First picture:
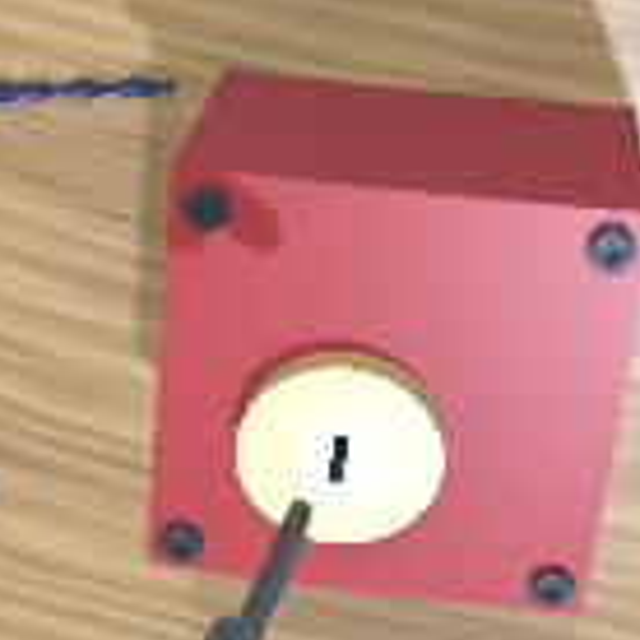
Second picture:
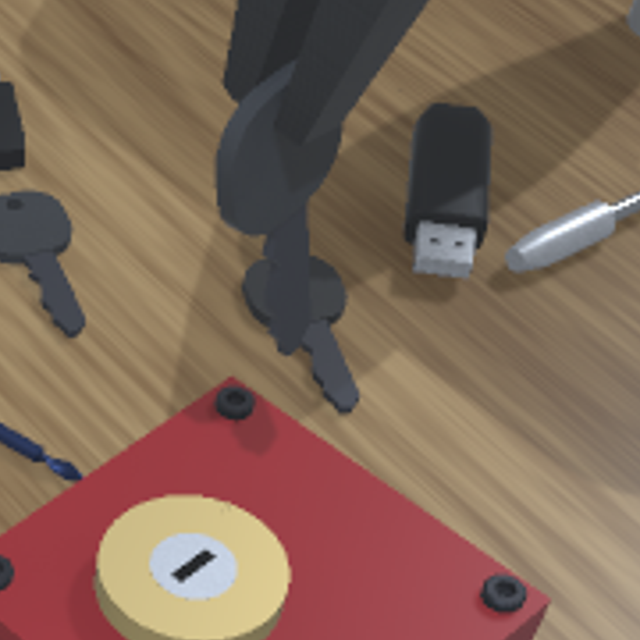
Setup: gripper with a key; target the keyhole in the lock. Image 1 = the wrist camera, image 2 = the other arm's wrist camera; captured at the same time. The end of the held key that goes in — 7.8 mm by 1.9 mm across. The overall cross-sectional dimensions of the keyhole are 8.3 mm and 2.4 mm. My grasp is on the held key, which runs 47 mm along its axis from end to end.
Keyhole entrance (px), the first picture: [338, 458]
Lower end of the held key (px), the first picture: [305, 508]
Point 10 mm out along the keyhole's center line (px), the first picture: [330, 494]
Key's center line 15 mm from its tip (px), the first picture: [269, 588]
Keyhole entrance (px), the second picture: [193, 565]
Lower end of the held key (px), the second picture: [288, 349]
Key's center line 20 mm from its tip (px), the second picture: [283, 245]
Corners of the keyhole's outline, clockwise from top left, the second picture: [170, 574], [205, 548], [216, 557], [180, 583]
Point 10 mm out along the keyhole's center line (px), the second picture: [202, 524]
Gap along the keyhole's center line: 36.5 mm
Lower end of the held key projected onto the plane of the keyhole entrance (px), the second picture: [247, 515]
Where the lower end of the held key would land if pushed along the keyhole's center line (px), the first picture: [338, 372]

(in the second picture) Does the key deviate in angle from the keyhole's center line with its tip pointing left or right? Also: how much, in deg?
11° right

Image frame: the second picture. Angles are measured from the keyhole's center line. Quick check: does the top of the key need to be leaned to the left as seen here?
No.

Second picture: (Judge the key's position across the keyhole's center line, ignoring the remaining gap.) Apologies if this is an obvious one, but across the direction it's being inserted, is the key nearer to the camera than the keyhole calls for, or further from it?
further

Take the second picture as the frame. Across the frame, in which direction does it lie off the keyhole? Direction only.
right

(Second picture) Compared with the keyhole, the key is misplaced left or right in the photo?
Right

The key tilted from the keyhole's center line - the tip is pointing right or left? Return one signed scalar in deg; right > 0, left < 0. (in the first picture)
7
